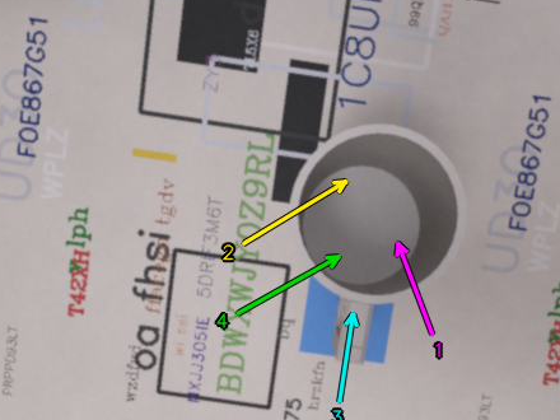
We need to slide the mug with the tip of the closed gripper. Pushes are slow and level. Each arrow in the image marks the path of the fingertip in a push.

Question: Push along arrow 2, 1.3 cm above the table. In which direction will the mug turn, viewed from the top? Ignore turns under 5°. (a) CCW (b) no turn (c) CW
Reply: c
